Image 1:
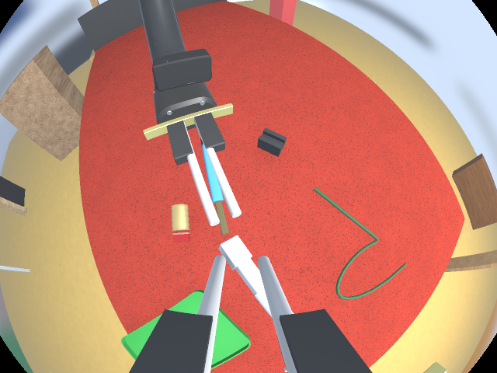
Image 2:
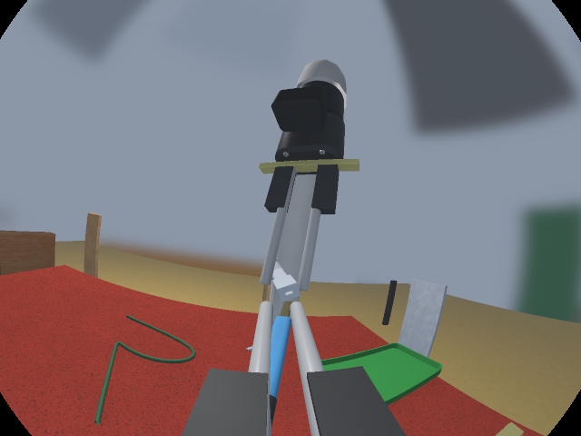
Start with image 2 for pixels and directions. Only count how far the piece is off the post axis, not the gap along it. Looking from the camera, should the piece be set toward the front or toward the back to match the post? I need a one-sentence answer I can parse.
It should be set toward the back.

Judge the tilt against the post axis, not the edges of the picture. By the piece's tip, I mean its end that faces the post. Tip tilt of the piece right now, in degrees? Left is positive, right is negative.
-20°

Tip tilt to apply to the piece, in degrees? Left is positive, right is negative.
+20°
